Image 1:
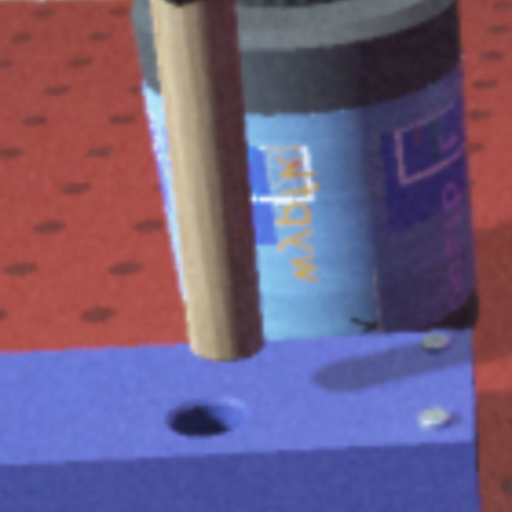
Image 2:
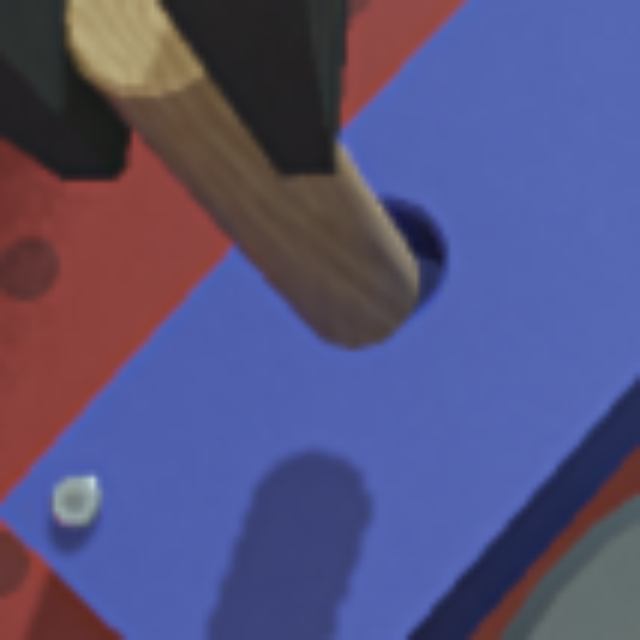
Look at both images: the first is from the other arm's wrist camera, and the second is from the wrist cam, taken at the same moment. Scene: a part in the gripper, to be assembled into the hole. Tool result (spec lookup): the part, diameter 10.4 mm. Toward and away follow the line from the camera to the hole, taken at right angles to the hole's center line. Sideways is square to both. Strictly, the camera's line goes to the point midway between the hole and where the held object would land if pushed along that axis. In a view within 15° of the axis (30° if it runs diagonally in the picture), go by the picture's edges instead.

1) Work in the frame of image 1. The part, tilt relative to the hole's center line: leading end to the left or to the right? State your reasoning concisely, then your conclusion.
Leading end at (228, 348)
30 mm back along its center line: (206, 127)
If it were straight, that would be at (190, 131)
The difference has a component of 16.0 px to the right
At about 7.78 px/mm, that's 16.0 / 7.78 = 2.1 mm
Its back end leans asin(2.1 / 30) = 4° that way, so its leading end points to the left
Answer: left

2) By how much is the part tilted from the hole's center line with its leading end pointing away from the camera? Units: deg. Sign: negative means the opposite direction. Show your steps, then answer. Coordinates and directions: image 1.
Leading end at (228, 348)
30 mm back along its center line: (206, 127)
If it were straight, that would be at (190, 131)
The difference has a component of 3.0 px further from the camera
At about 2.67 px/mm, that's 3.0 / 2.67 = 1.1 mm
Its back end leans asin(1.1 / 30) = 2° that way, so its leading end points nearer to the camera
Answer: -2

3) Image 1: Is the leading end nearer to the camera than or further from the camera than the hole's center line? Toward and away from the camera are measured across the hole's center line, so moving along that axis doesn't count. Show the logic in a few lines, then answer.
Image 1: leading end at (228, 348), hole at (207, 416)
Image 2: leading end at (357, 288), hole at (379, 263)
Let g be the gap along the axis, d the offset away from image 1's camera, and s the offset to the right in image 1
s ≈ 4.5 mm
In image 1 it looks 8.8 mm out along the axis: 0.89 g + 0.45 d = 8.8
In image 2 it looks -0.9 mm out along the axis: 0.38 g - 0.8 d - 0.47 s = -0.9
Solving: g = 8.6 mm, d = 2.6 mm
Answer: further
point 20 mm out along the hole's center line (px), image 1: (182, 281)
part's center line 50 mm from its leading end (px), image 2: (204, 83)
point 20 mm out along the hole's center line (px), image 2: (334, 176)
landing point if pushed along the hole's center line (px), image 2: (376, 321)
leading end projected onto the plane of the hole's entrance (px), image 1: (237, 403)
